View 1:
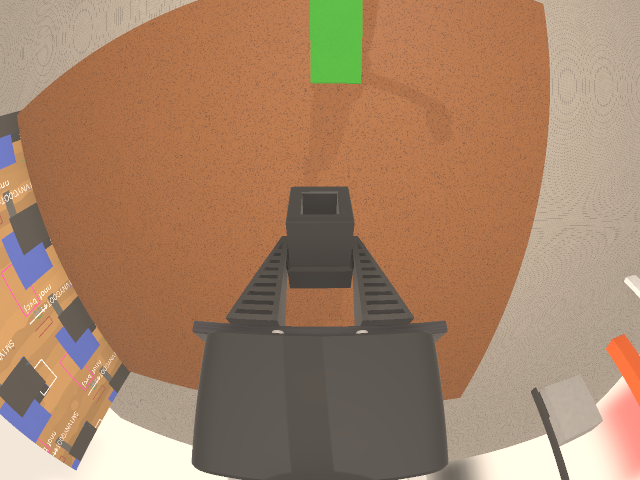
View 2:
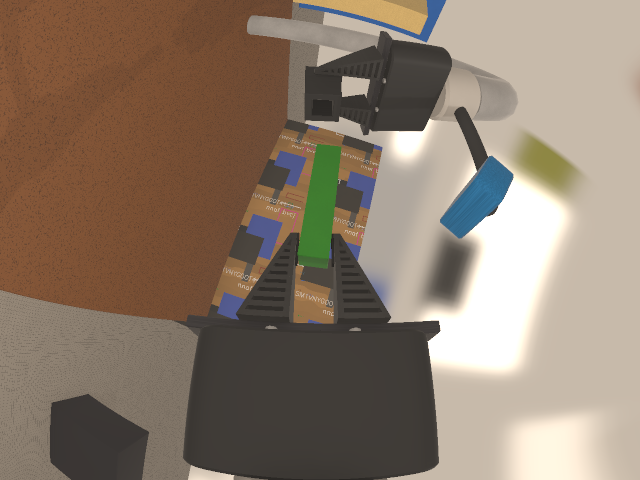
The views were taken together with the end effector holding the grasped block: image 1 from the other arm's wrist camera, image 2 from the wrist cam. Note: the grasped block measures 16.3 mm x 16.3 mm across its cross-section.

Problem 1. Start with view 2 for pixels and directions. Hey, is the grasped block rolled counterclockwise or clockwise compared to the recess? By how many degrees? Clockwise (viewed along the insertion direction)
counterclockwise, 1°

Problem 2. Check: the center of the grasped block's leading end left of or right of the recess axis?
right

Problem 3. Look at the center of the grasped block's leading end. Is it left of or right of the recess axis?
right

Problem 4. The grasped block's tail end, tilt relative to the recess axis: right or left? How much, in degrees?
left, 6°

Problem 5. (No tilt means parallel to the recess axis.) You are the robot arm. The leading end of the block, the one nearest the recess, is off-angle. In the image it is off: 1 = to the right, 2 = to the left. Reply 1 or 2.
1

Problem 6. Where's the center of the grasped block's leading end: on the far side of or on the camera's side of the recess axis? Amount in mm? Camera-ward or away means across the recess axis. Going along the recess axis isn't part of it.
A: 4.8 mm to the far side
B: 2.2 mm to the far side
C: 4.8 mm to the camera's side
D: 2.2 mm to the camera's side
C
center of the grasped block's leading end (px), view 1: [334, 82]
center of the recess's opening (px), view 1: [319, 202]
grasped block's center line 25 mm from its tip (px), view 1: [334, 15]
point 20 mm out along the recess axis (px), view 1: [319, 163]
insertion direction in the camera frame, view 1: [0.00, 0.74, 0.67]
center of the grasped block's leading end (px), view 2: [328, 152]
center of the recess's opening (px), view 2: [322, 108]
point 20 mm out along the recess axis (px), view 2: [322, 124]
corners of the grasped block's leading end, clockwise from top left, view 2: [316, 143], [341, 146], [339, 162], [316, 159]
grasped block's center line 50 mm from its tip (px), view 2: [319, 216]
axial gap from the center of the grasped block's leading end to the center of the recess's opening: 55.3 mm
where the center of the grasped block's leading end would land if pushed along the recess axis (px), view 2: [328, 104]
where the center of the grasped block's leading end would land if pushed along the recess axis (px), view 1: [331, 207]
